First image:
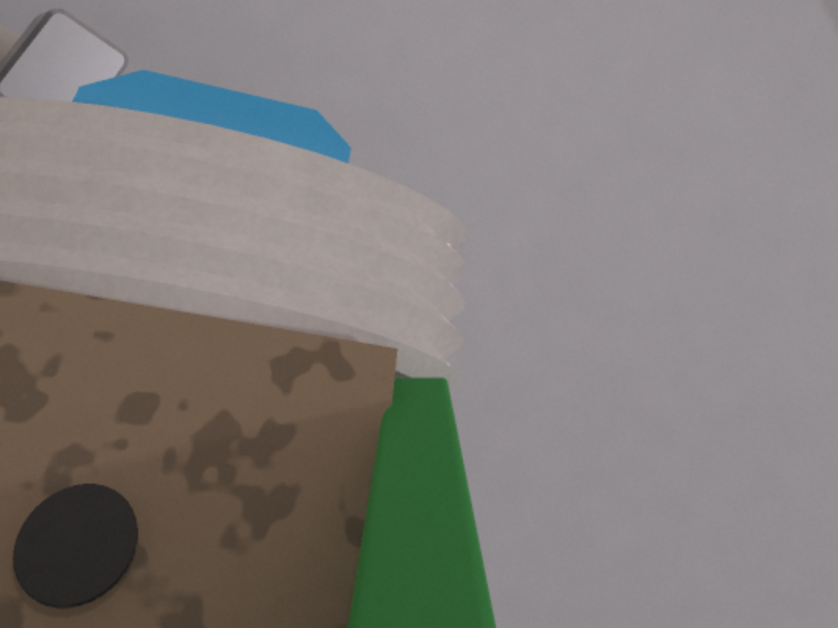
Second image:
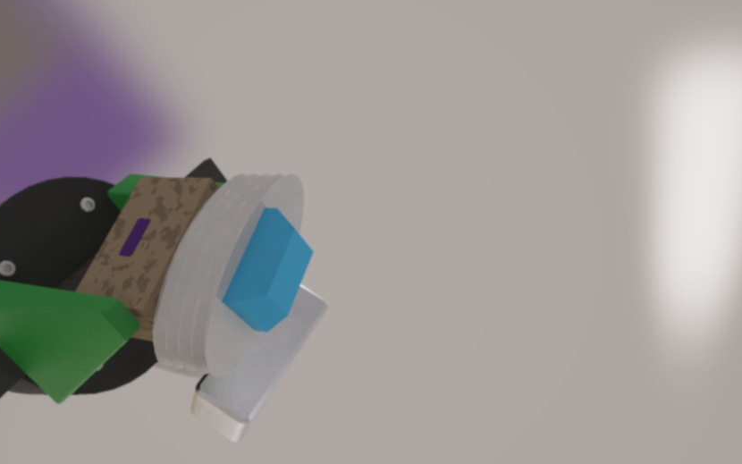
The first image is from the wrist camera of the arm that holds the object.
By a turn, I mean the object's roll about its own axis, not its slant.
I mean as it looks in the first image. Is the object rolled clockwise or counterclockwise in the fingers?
Clockwise
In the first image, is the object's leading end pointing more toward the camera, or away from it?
Away
